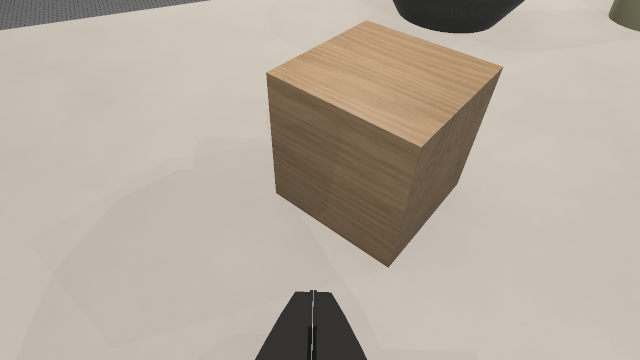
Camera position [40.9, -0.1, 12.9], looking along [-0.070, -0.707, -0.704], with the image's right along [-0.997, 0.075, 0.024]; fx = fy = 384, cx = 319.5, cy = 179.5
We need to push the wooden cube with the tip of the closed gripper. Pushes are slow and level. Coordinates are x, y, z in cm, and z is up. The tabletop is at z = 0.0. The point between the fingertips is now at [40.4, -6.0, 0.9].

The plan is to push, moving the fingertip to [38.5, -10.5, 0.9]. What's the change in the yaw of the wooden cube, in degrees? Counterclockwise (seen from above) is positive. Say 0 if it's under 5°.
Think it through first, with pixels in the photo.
The push goes from [312, 313] to [353, 207].
In the photo, it goes mostly up.
The center of mass is at [376, 137]. Projected to the push's height, it's at [370, 175].
The push's line passes through the center of mass.
Pushing up, through the center of mass, slides it with almost no turn.
Answer: 0
